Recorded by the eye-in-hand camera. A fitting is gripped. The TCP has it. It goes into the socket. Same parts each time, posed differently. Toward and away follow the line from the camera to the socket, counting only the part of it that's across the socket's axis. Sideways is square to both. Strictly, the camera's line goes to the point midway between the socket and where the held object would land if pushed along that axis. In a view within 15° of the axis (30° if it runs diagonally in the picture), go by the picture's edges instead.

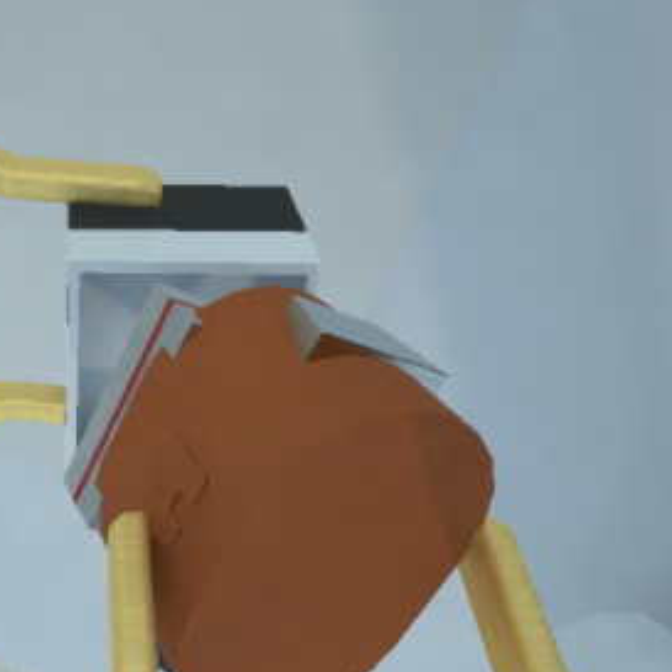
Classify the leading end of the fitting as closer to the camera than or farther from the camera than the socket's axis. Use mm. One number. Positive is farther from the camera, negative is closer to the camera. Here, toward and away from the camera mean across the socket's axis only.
-0.1
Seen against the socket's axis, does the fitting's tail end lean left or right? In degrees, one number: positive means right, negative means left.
17
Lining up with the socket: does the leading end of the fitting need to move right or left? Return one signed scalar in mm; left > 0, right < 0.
0.6
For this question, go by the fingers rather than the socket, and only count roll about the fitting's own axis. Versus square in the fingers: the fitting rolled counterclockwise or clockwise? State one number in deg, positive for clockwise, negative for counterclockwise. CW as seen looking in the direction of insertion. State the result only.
23

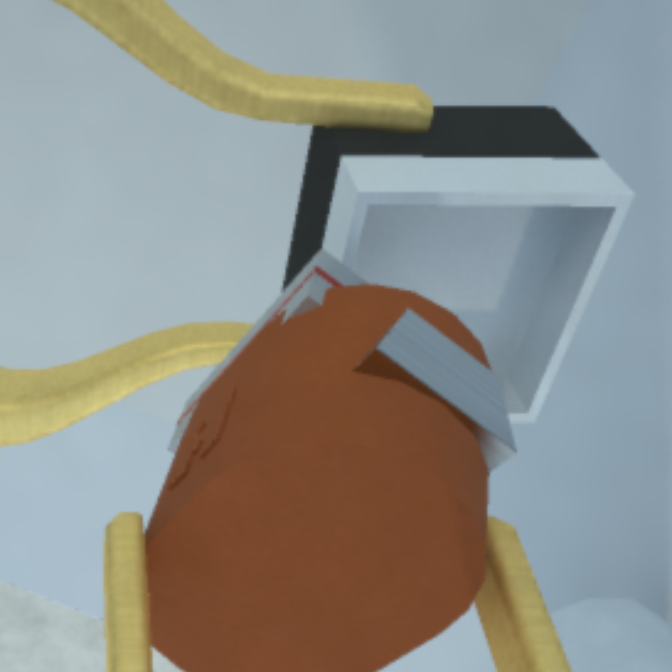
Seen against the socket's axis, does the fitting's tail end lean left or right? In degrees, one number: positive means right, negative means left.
-16
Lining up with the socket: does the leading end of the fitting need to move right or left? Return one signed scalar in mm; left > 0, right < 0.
-13.9
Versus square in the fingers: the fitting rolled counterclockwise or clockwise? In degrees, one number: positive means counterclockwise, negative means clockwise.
-29

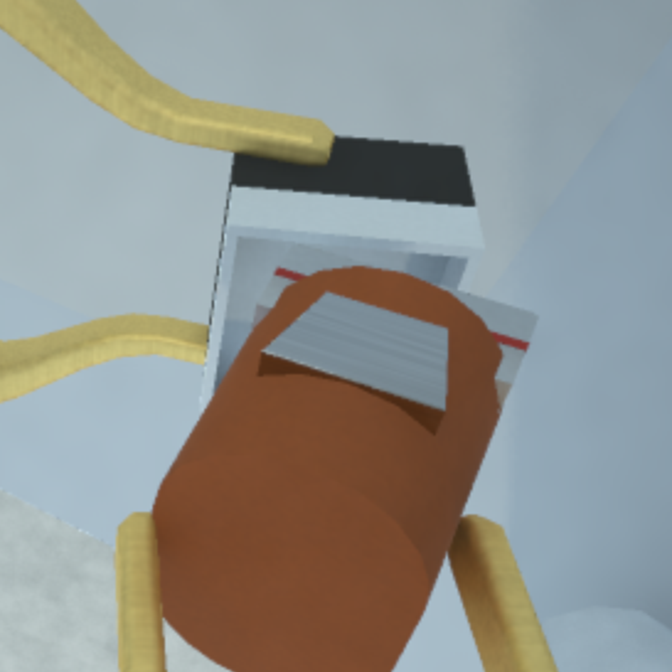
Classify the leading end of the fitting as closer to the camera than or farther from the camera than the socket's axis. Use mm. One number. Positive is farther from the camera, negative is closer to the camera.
-5.3
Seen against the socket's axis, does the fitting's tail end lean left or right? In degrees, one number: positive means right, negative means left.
-20
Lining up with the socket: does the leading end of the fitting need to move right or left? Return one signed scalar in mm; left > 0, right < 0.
6.0
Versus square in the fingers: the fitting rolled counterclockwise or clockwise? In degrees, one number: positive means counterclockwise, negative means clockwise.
3

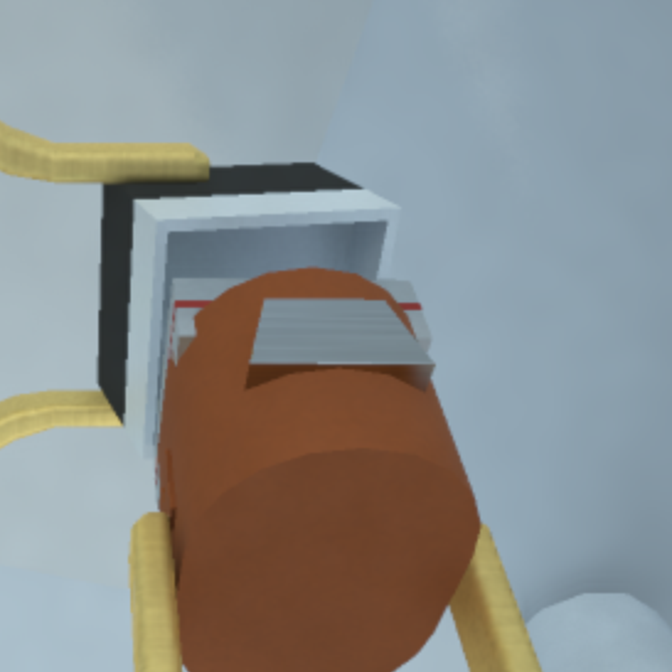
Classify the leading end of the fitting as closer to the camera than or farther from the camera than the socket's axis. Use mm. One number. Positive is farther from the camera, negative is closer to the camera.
-0.2
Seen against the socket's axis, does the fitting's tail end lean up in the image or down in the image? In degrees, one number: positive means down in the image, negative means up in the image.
19
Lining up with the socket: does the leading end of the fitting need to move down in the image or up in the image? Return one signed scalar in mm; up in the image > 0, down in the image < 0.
2.0
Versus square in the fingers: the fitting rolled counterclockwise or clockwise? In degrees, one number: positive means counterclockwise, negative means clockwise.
0

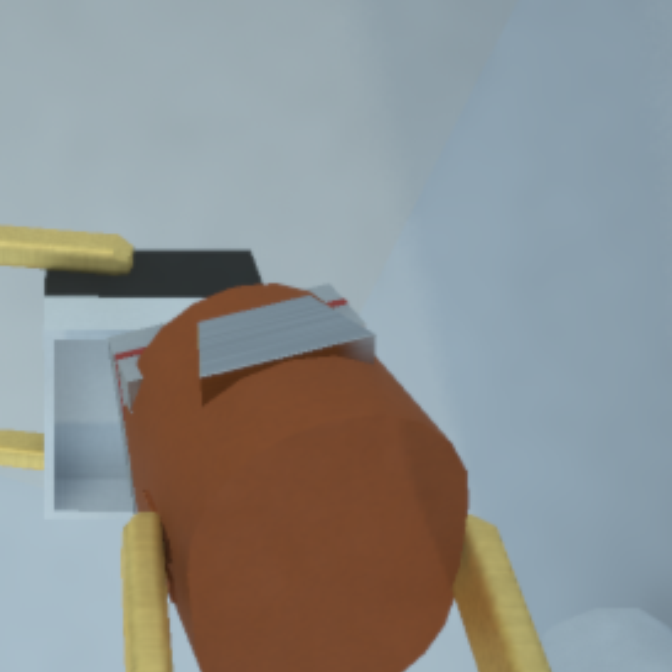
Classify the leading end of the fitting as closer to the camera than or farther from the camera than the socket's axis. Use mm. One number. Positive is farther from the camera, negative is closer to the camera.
-7.4
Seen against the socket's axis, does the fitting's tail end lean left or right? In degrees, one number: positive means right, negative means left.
10
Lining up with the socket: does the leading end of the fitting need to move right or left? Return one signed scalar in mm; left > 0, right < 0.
8.5
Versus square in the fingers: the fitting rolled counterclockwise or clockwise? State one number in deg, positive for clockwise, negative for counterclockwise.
-10

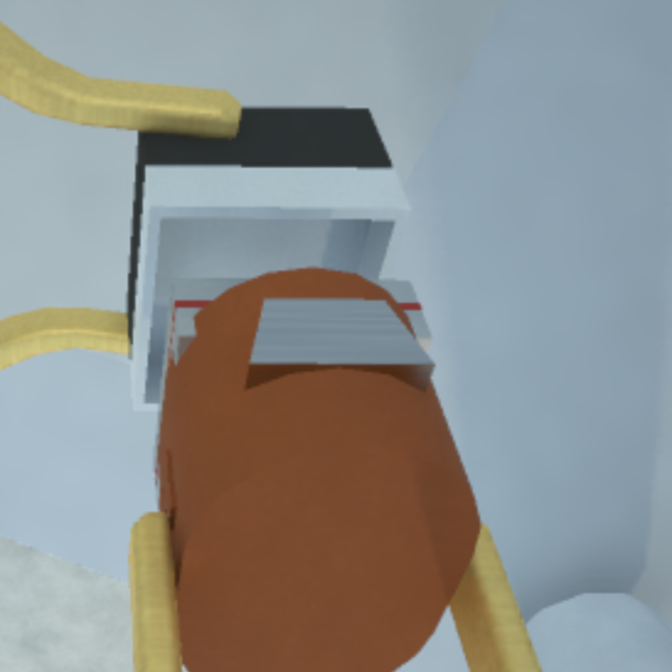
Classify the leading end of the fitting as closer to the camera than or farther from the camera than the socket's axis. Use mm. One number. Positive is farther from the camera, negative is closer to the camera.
0.0
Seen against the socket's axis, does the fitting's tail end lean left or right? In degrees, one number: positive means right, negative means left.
0
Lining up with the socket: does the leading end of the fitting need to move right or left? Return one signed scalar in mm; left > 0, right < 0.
0.0
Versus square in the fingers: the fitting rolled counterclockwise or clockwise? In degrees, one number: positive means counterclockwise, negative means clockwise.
0

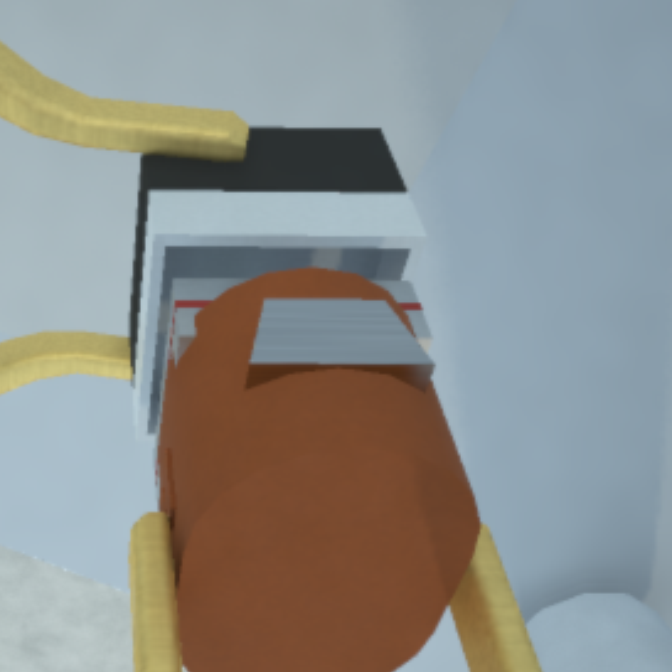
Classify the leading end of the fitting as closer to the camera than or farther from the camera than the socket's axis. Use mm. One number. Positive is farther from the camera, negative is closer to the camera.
0.5
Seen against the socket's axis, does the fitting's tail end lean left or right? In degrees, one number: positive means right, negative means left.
0
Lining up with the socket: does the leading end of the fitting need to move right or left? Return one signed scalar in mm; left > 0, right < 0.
-0.2
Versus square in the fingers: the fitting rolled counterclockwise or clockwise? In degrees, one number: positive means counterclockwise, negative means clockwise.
0

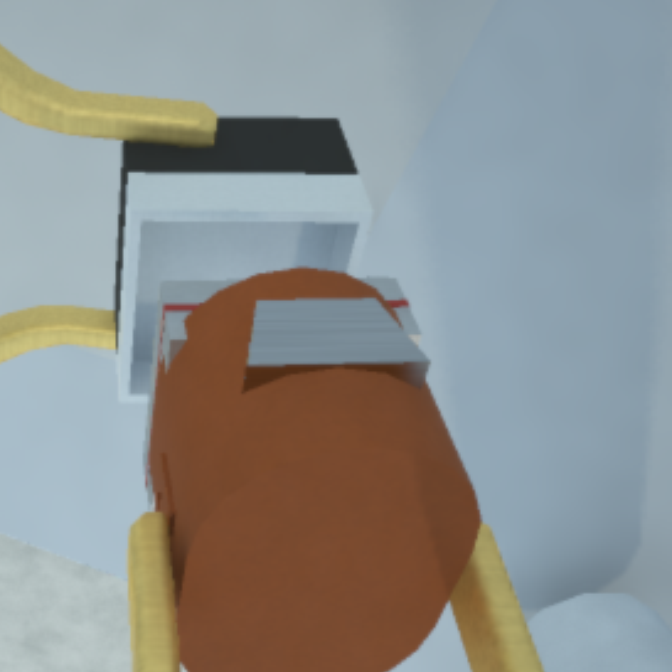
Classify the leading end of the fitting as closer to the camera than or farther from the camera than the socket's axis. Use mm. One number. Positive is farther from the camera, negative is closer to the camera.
-4.2
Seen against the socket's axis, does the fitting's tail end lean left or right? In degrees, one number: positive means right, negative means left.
3
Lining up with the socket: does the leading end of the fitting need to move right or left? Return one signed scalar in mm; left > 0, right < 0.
1.3
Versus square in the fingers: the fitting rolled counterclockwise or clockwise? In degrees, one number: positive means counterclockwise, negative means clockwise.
0
